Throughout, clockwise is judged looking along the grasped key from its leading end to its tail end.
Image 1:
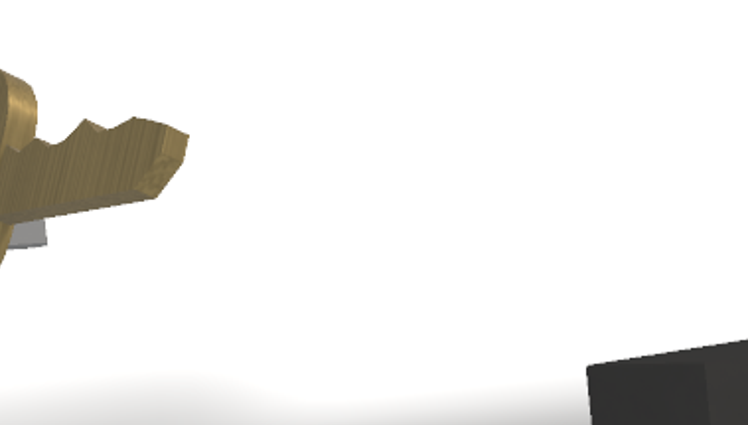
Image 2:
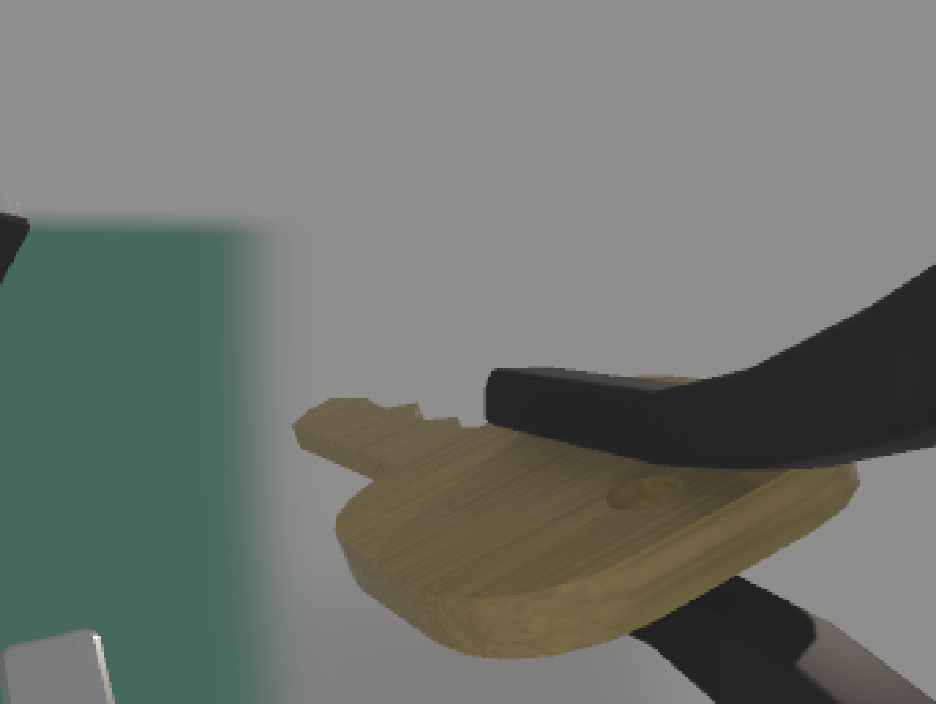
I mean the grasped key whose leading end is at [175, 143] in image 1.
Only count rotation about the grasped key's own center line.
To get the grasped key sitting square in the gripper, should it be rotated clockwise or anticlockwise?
Anticlockwise

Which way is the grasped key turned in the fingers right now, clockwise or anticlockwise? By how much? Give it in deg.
22.8° clockwise
